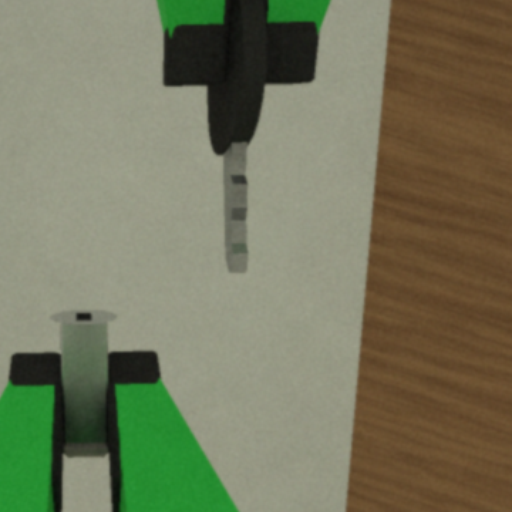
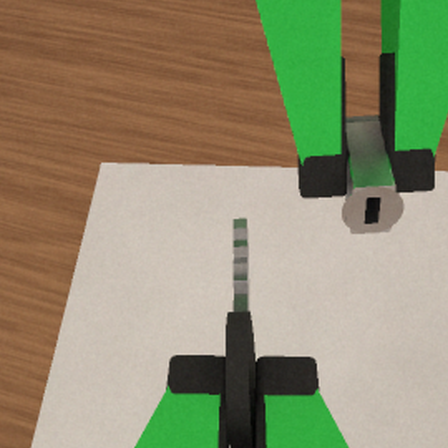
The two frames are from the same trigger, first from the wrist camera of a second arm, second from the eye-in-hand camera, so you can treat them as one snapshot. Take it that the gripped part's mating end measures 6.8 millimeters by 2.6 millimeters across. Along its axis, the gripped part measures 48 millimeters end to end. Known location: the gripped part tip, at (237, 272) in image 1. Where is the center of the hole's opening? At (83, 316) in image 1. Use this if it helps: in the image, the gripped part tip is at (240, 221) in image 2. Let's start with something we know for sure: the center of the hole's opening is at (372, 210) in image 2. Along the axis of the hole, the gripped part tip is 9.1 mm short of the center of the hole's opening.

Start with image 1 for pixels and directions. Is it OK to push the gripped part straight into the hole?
Not yet. Tilt the gripped part's rear end 14° closer to the camera, pivoting on its leading end. Move the gripped part 27.8 mm left and 3.7 mm farther from the camera. Then guide it straight in.
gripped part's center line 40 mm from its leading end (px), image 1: (232, 48)
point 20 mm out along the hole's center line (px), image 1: (82, 210)
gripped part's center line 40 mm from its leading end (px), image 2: (243, 419)
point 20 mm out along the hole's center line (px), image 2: (385, 280)
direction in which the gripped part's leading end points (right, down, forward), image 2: [0.00, -0.89, 0.46]
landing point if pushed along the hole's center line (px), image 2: (240, 191)
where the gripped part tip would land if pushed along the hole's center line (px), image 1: (236, 322)

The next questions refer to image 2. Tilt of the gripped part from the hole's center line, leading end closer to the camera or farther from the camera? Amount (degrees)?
closer, 14°

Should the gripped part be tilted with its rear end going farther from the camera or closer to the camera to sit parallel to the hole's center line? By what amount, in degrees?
closer, 14°

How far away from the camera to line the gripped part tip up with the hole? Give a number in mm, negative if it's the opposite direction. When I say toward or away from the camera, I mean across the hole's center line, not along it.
9.2

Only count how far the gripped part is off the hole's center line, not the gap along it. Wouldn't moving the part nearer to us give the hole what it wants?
No
